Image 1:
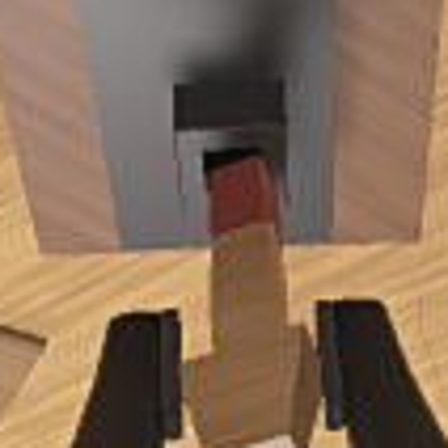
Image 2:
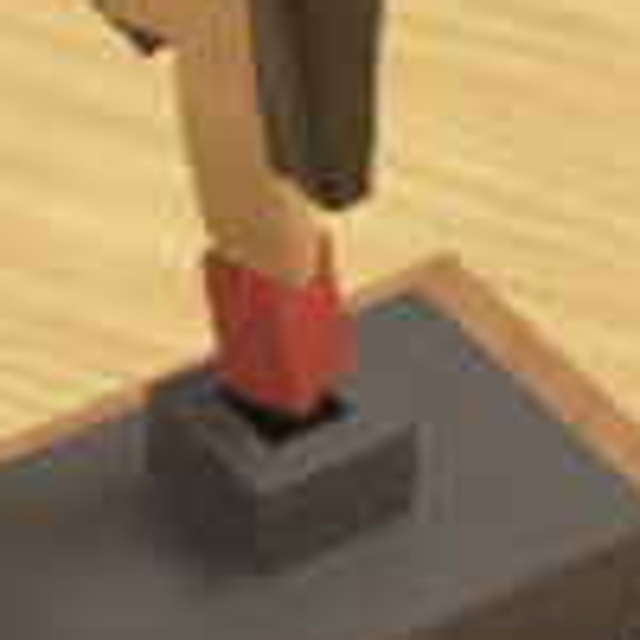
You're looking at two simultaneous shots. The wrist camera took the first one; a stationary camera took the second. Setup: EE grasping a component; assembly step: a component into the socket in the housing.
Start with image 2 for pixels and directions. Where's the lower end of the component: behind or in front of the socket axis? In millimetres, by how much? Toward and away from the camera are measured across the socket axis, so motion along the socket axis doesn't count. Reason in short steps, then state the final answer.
Image 2: tip at x=288, y=374, socket at x=282, y=401
Image 1: tip at x=244, y=183, socket at x=232, y=170
Let g be the gap along the axis, d the offset away from image 2's camera, and s the offset to the right in image 2
s ≈ 0.4 mm
In image 2 it looks 2.2 mm out along the axis: 0.76 g + 0.65 d = 2.2
In image 1 it looks 1.6 mm across the axis (right is positive): 0.82 d - 0.57 s = 1.6
Solving: g = 1.0 mm, d = 2.2 mm
So: Behind, 2.2 mm
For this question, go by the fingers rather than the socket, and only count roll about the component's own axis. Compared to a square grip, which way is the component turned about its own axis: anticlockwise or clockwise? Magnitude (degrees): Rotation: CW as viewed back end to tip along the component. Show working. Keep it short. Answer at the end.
Across its tip, its midline runs from x=249, y=358 to x=326, y=391
Square in the fingers, that would run from x=260, y=349 to x=315, y=400
So it's rolled about 19° anticlockwise
So: Anticlockwise, 19°
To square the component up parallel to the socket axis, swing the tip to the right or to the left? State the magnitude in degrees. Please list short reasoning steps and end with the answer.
Tip at x=288, y=374
30 mm back along its center line: x=239, y=112
If it were straight, that would be at x=298, y=86
The difference has a component of 58.2 px to the left
At about 12.3 px/mm, that's 58.2 / 12.3 = 4.7 mm
Its back end leans asin(4.7 / 30) = 9° that way, so its tip points to the right
So: Left, 9°
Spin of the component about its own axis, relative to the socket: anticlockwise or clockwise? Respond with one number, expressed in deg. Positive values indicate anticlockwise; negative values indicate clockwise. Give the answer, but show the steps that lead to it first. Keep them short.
Across its tip, its midline runs from x=249, y=358 to x=326, y=391
Matched to the socket, that would run from x=260, y=349 to x=315, y=400
So it's rolled about 20° anticlockwise
So: 20
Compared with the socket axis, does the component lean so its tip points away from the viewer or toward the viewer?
Away
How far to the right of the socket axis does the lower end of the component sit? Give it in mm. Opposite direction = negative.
0.4
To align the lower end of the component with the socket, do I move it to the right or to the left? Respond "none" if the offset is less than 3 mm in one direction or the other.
none
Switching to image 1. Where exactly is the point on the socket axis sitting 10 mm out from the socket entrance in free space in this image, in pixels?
x=233, y=220
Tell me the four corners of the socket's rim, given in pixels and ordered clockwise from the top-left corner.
x=201, y=149, x=260, y=147, x=262, y=190, x=205, y=193
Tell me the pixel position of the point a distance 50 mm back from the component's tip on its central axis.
x=253, y=418
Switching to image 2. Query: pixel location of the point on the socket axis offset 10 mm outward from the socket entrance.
x=285, y=307
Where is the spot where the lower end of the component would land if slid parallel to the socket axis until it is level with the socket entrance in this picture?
x=287, y=384
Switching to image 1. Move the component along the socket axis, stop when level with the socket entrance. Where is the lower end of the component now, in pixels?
x=244, y=178
